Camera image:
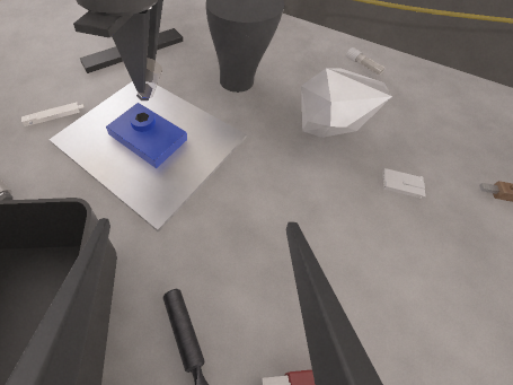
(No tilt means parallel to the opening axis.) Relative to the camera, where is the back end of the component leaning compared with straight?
Toward the camera
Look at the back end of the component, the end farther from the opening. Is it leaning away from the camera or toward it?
Toward it
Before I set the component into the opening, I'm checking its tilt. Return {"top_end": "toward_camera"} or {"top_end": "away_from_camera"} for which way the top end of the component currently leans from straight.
{"top_end": "toward_camera"}
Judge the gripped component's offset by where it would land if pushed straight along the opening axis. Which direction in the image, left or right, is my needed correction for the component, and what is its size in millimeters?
Left, 4.9 mm
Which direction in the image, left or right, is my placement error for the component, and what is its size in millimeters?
Right, 4.9 mm
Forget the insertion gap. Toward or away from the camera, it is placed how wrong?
Too far away from the camera
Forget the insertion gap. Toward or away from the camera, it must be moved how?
Toward the camera
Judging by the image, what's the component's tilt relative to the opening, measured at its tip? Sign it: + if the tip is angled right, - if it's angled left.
-18°
